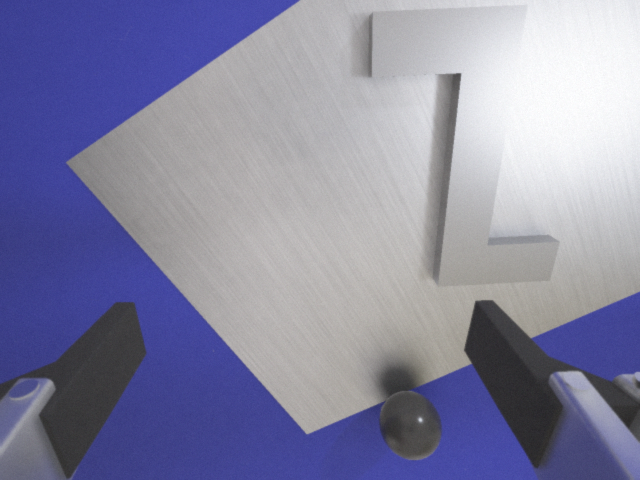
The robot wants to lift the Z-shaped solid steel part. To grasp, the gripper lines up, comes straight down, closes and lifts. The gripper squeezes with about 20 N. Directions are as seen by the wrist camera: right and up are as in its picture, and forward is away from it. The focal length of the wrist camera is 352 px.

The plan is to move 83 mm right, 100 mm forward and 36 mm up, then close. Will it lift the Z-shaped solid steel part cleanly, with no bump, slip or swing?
Yes

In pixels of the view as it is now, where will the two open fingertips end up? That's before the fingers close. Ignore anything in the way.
(373, 223) and (539, 223)

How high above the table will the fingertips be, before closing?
7 mm

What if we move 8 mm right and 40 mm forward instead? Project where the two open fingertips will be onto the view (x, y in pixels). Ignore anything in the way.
(209, 304) and (447, 303)

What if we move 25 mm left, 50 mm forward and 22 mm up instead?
(142, 248) and (365, 248)

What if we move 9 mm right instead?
(171, 329) and (498, 326)

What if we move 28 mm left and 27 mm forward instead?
(103, 310) and (366, 309)
